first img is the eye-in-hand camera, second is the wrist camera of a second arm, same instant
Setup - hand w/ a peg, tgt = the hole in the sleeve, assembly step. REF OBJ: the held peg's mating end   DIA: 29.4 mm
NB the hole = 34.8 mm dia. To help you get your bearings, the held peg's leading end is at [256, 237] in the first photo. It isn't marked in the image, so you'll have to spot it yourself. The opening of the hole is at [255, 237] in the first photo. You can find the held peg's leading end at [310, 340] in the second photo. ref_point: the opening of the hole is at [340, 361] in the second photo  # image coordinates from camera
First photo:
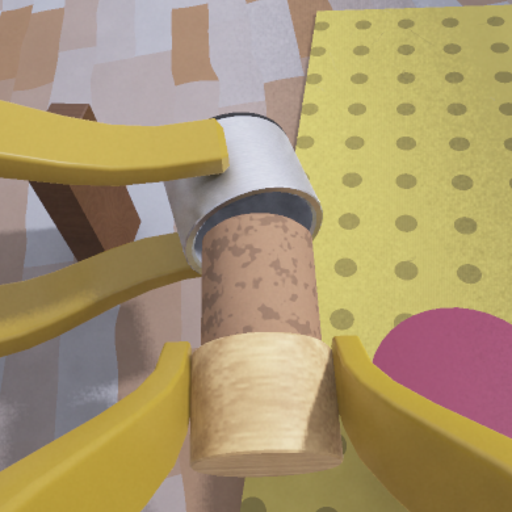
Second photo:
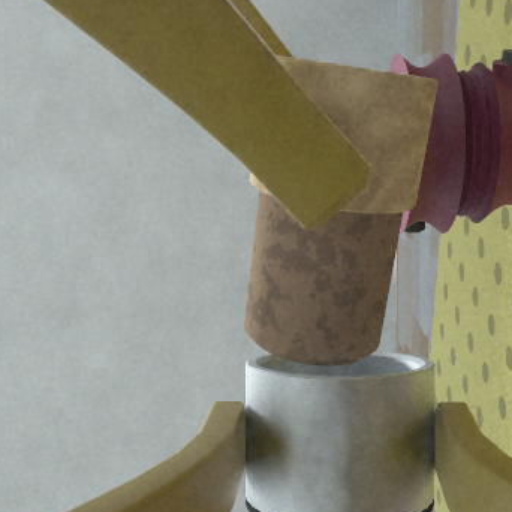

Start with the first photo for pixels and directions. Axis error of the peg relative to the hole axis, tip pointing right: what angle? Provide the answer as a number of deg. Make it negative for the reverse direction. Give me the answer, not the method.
17
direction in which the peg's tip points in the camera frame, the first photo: [-0.03, -0.86, 0.52]
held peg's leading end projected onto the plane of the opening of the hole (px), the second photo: [310, 361]
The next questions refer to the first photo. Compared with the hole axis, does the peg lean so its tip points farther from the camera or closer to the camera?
closer
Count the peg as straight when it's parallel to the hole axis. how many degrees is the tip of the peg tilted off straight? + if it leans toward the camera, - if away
+5°
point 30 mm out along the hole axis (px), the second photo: [340, 222]
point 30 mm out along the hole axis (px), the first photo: [291, 328]
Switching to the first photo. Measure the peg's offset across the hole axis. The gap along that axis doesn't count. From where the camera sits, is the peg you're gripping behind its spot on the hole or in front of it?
In front
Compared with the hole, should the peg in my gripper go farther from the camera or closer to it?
It should go farther from the camera.
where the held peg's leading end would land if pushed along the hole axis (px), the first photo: [251, 224]
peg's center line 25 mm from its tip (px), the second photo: [327, 228]
